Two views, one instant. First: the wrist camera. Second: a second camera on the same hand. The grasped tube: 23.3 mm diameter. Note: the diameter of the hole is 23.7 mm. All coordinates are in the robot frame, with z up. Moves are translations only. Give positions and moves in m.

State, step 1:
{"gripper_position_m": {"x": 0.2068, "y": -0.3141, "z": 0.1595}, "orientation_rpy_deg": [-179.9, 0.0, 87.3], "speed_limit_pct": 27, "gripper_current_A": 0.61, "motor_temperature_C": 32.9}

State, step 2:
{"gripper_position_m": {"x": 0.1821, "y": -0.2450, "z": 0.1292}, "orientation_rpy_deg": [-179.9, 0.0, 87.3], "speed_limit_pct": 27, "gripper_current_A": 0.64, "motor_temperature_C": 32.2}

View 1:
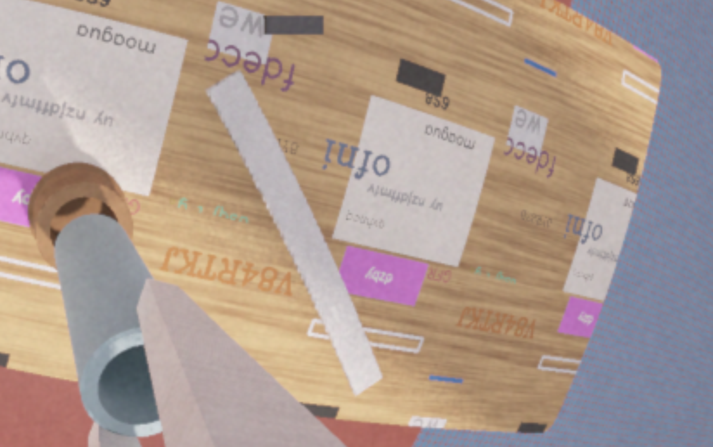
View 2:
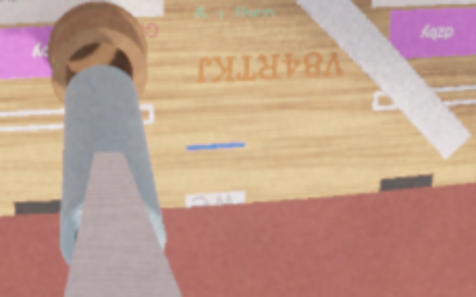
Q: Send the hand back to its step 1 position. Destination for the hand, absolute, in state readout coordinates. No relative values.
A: {"x": 0.2068, "y": -0.3141, "z": 0.1595}

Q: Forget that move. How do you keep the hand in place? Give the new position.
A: {"x": 0.1821, "y": -0.2450, "z": 0.1292}
